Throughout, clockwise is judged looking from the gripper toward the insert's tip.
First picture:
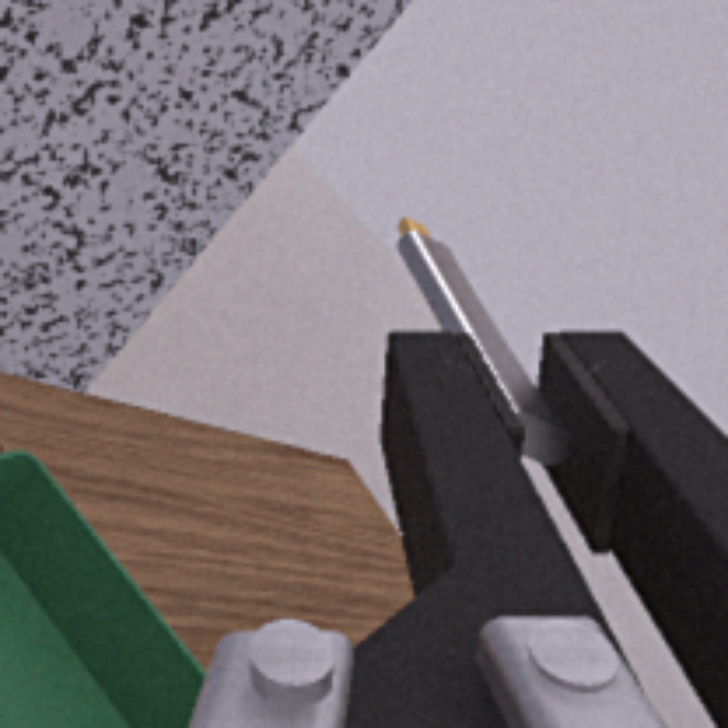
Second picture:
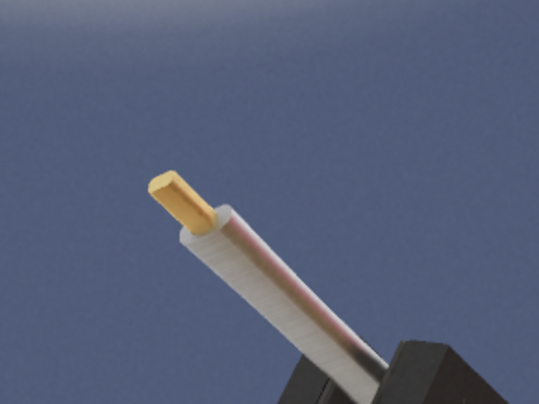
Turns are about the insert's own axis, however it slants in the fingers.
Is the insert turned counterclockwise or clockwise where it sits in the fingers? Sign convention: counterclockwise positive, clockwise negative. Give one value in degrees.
-27
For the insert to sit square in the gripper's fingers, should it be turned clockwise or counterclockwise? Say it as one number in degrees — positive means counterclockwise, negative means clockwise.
27
